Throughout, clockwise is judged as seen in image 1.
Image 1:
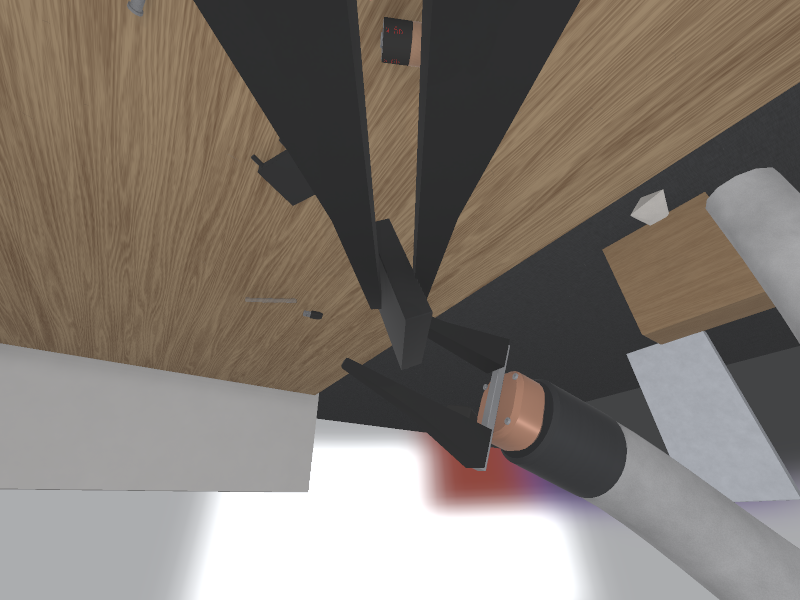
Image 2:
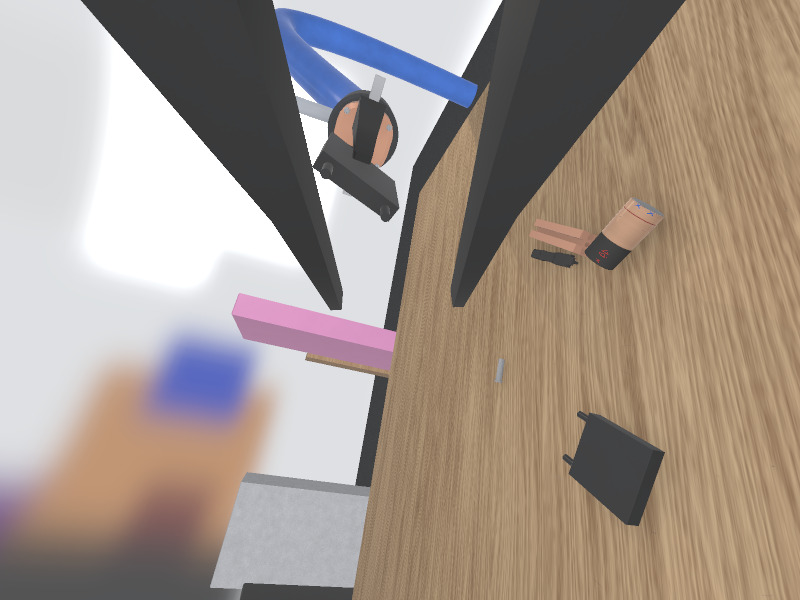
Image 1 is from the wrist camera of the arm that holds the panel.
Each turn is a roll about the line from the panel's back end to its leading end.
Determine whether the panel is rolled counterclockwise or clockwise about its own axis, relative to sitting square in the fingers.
Counterclockwise
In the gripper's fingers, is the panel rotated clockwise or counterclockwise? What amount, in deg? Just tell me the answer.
18° counterclockwise
